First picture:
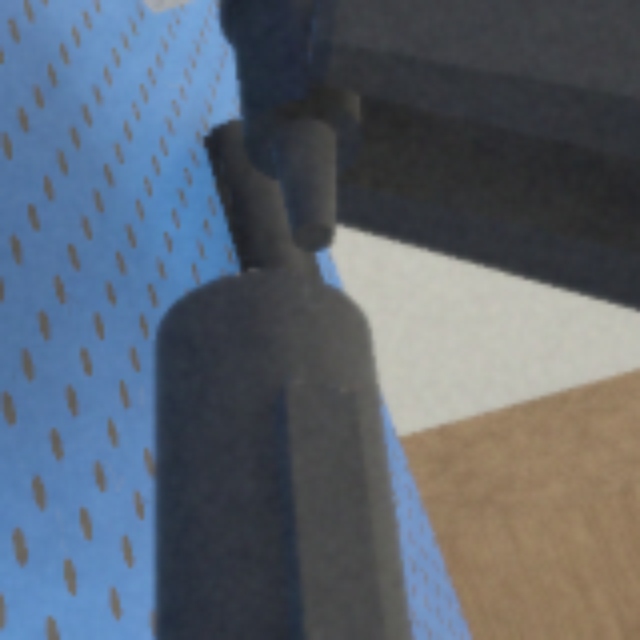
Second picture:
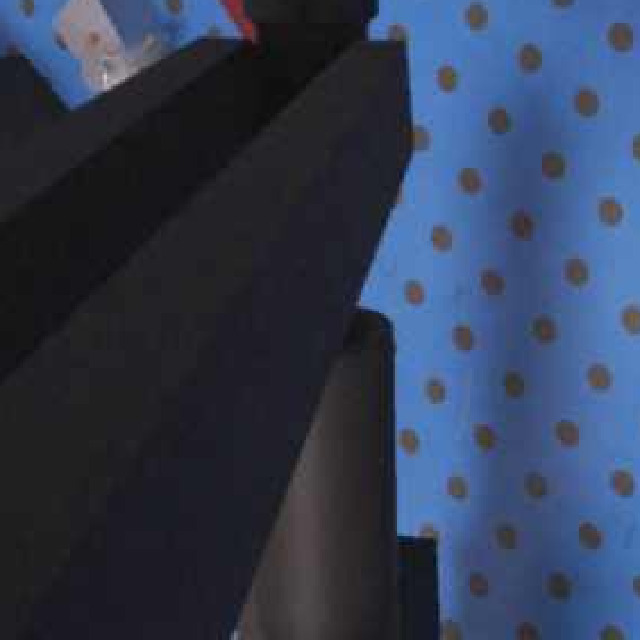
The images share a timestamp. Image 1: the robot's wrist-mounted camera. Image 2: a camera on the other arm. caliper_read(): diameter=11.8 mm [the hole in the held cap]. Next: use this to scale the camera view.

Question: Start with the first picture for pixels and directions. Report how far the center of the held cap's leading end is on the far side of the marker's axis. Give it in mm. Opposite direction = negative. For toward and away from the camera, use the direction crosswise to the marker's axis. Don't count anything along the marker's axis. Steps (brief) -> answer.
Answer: The first picture: leading end at (263, 340), marker at (313, 237)
The second picture: leading end at (321, 329), marker at (319, 251)
Let g be the gap along the axis, d the offset away from the first picture's camera, and s the offset to the right in the first picture
s ≈ -4.5 mm
In the first picture it looks 6.7 mm out along the axis: 0.76 g + 0.64 d + 0.01 s = 6.7
In the second picture it looks 0.0 mm across the axis (right is positive): 0.87 d - 0.5 s = 0.0
Solving: g = 11.1 mm, d = -2.6 mm
So: -2.6
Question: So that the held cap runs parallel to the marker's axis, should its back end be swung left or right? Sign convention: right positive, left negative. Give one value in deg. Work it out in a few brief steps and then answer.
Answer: Leading end at (263, 340)
10 mm back along its center line: (271, 469)
If it were straight, that would be at (271, 469)
The difference has a component of 0.0 px right
At about 14.91 px/mm, that's 0.0 / 14.91 = 0.0 mm
Its back end leans asin(0.0 / 10) = 0° that way
So: 0
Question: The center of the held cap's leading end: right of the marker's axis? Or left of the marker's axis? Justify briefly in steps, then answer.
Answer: Leading end at (263, 340), marker at (313, 237)
Gap along the axis ≈ 11.0 mm
Pushed straight on, it lands at (254, 219)
Its miss has a component of 57.0 px left
Scale that way ≈ 12.69 px/mm
Offset = 57.0 / 12.69 = 4.5 mm
So: left
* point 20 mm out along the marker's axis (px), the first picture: (338, 474)
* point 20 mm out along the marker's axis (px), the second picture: (324, 424)
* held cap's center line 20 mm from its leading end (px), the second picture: (326, 491)
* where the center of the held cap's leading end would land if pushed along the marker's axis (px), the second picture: (319, 236)
